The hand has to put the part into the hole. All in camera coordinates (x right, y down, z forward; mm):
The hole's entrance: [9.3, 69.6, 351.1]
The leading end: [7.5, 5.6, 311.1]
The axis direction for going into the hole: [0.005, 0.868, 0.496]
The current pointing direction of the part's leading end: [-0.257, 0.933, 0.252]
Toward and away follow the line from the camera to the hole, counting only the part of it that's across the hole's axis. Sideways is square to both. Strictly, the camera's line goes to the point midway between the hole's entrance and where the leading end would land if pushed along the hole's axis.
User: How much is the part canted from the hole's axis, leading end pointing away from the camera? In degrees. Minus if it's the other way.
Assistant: -15
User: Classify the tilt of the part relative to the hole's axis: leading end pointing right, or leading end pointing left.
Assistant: left
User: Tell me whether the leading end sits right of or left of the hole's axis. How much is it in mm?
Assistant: left, 1 mm
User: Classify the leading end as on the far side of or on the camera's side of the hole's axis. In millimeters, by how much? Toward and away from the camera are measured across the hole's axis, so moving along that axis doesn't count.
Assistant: camera's side, 3 mm
